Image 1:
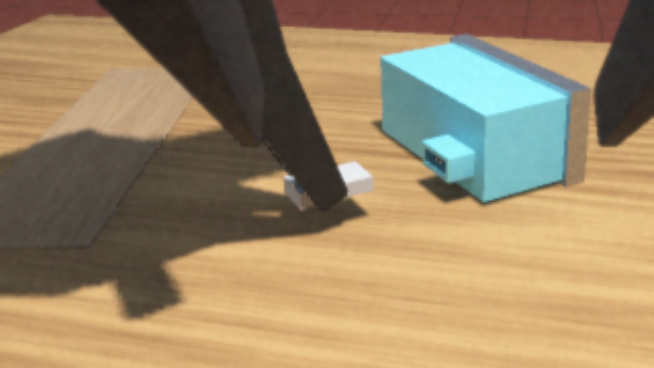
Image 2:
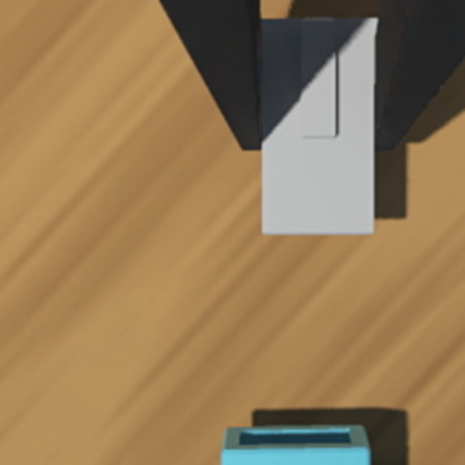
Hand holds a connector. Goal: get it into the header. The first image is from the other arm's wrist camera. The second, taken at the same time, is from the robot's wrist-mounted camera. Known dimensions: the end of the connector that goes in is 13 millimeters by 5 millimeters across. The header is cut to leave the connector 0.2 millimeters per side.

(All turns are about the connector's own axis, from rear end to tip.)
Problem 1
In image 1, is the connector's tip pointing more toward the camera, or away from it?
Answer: away
